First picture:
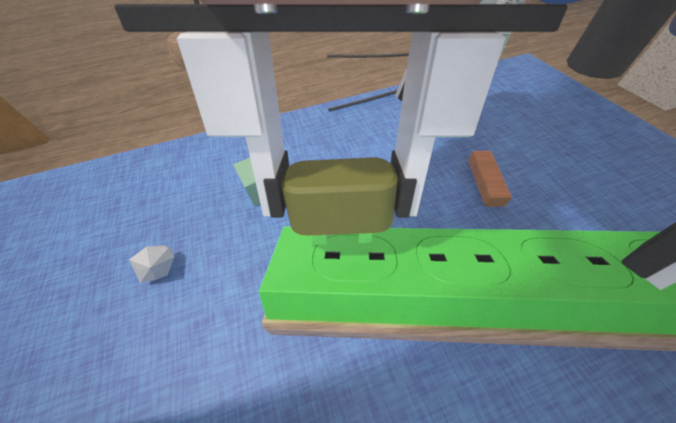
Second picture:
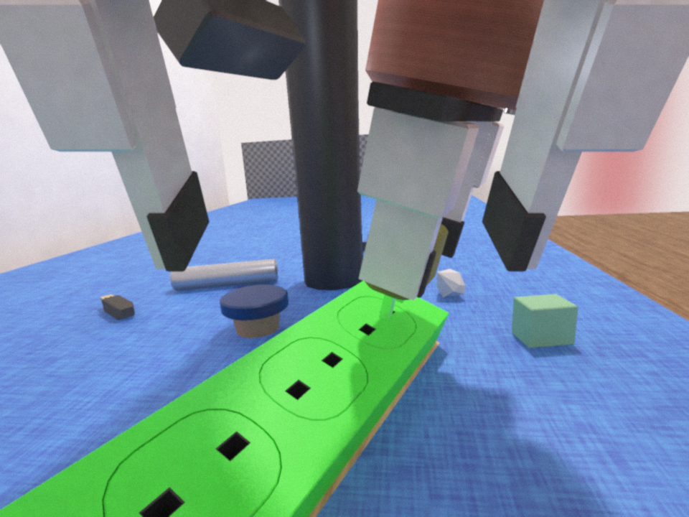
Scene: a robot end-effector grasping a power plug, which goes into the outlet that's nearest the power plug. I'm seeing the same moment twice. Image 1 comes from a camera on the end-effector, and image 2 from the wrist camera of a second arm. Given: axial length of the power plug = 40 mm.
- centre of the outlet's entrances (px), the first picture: [354, 255]
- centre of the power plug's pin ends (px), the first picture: [342, 241]
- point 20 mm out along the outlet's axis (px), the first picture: [354, 223]
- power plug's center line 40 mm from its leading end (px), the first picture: [338, 171]
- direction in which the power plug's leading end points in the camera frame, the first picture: [0.05, 0.77, 0.63]
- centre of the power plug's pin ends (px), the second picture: [393, 308]
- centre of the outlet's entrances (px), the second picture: [377, 320]
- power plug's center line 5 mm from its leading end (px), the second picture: [395, 299]
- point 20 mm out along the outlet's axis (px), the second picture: [391, 283]
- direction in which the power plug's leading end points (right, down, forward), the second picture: [-0.18, 0.91, 0.36]
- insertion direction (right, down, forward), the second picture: [-0.26, 0.87, 0.42]
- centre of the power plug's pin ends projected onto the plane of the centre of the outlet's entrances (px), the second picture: [389, 319]
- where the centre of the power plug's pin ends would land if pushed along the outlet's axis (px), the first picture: [342, 250]
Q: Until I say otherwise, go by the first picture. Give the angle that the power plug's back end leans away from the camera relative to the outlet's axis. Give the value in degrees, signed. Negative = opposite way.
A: -6.2
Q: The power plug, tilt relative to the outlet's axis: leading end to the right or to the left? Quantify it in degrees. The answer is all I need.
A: right, 1.2°
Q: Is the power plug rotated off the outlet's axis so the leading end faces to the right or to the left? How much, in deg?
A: right, 1.2°
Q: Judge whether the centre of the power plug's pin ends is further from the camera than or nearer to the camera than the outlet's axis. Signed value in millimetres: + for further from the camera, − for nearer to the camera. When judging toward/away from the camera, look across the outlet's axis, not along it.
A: 3.6
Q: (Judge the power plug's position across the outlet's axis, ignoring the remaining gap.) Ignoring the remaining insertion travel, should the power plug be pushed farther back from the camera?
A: No.
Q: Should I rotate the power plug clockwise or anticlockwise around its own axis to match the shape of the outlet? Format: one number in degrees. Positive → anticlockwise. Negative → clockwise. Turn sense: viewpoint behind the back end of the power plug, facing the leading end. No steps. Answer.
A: -3.3
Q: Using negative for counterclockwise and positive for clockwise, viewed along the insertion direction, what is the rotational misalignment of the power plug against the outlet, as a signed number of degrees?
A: -3.3°
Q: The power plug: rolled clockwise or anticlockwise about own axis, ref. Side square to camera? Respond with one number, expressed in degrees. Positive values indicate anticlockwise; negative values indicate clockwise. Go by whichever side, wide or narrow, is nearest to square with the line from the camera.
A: -1.4
